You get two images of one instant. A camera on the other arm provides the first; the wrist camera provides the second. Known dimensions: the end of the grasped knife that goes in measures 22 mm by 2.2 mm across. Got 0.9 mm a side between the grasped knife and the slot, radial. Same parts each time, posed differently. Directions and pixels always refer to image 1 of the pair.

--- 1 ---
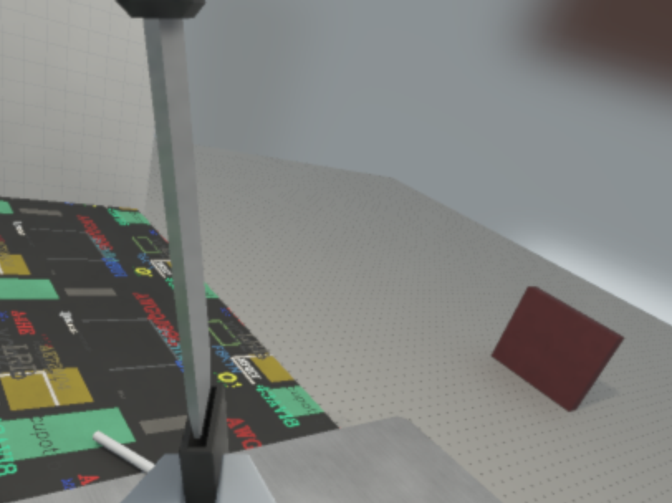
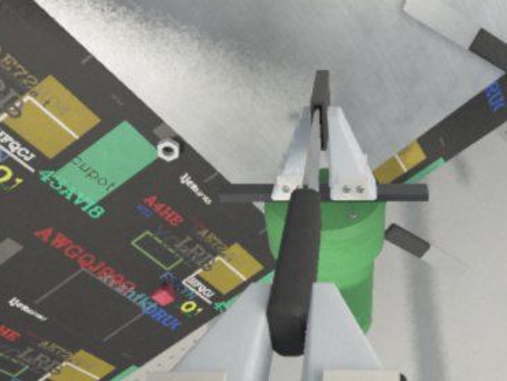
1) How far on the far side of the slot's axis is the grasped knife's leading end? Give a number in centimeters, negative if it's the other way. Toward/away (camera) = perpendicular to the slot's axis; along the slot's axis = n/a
0.0

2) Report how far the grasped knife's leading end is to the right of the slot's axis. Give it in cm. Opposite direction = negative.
0.0

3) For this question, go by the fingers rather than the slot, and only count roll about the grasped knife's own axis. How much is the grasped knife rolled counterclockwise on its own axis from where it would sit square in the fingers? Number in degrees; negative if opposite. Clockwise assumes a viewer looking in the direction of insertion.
0

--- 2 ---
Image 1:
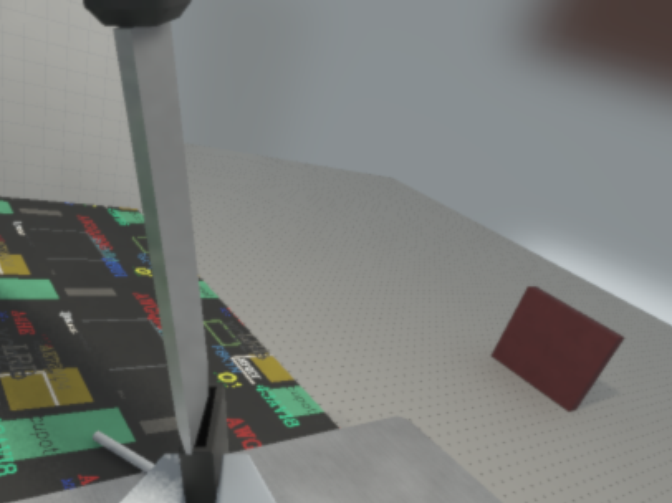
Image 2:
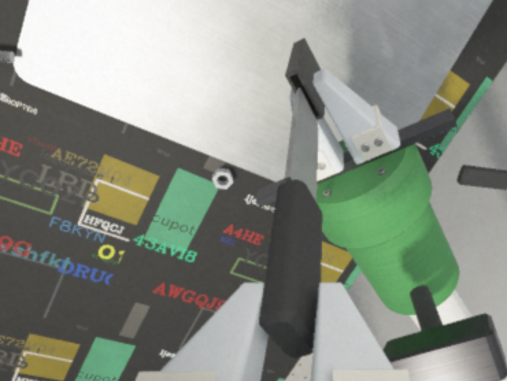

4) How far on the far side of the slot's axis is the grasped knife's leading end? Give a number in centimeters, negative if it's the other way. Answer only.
-0.4

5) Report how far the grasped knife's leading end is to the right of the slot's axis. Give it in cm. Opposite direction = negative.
-0.1

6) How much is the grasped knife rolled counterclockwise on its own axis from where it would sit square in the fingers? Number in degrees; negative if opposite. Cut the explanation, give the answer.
21

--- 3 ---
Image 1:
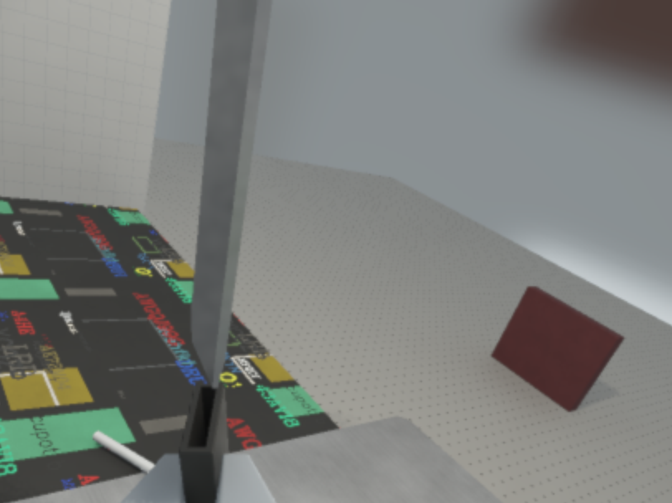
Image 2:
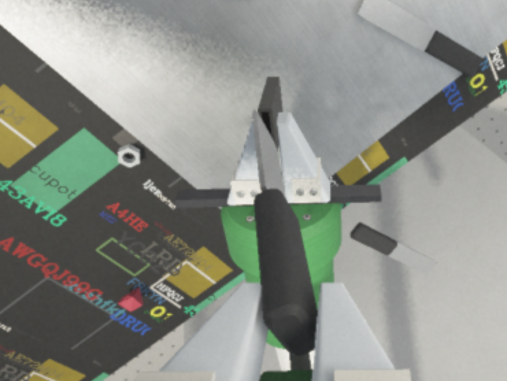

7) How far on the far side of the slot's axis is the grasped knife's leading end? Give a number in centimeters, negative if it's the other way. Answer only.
0.8

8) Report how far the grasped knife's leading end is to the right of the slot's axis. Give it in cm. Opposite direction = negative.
0.1

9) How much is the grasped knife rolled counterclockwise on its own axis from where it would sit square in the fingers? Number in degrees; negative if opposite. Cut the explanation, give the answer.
21

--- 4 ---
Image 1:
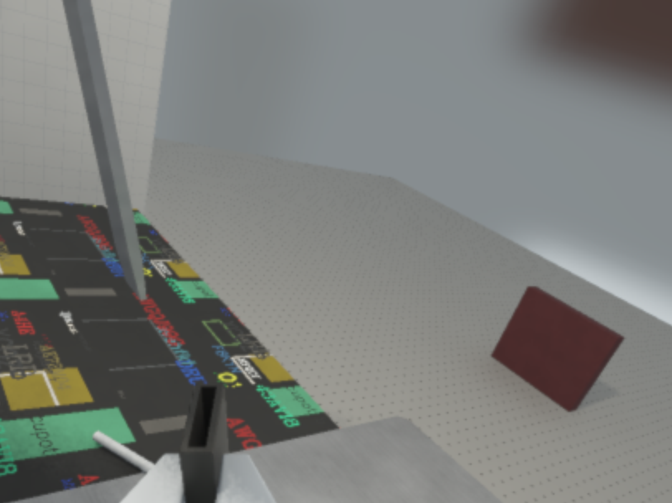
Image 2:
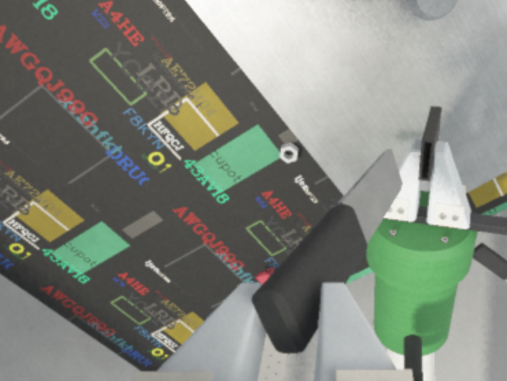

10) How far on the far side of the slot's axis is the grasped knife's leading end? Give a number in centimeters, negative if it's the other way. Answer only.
1.2

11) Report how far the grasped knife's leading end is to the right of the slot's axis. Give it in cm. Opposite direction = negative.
-1.1

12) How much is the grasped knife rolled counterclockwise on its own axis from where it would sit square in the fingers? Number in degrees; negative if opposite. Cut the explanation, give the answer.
21

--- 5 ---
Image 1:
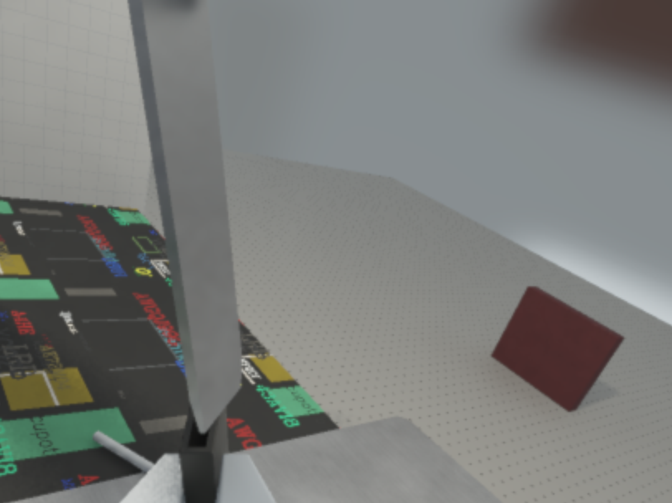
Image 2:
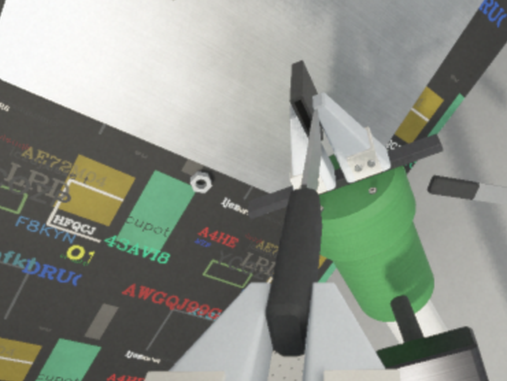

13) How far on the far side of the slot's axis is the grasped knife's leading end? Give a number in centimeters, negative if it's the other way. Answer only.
-0.4

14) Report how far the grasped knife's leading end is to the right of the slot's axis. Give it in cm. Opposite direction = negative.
0.4

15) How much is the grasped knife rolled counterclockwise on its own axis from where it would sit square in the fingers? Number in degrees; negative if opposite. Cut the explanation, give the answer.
2

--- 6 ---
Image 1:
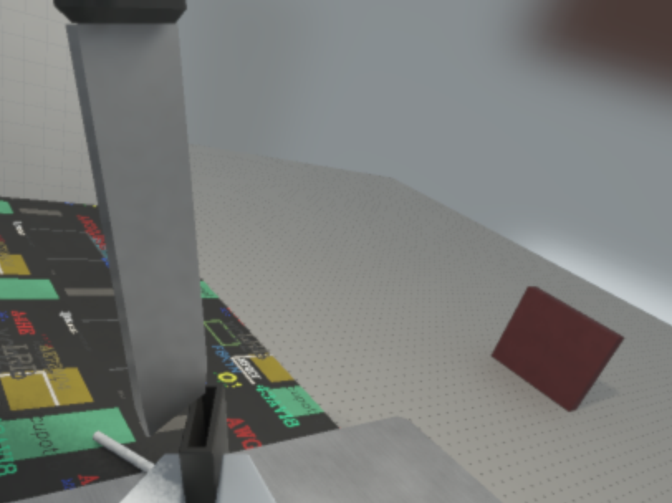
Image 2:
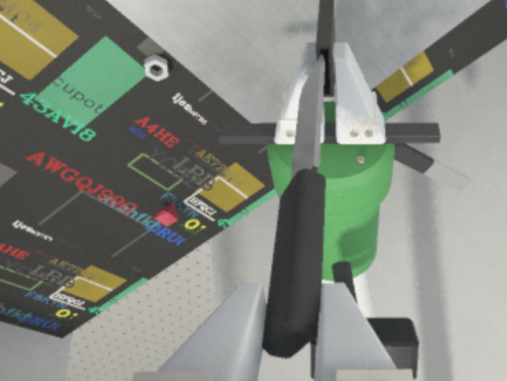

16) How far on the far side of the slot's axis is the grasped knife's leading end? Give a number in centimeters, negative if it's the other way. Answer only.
0.2

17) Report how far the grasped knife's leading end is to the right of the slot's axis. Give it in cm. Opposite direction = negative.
-0.6

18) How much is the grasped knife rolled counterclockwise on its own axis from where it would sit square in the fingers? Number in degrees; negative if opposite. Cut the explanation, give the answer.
-30
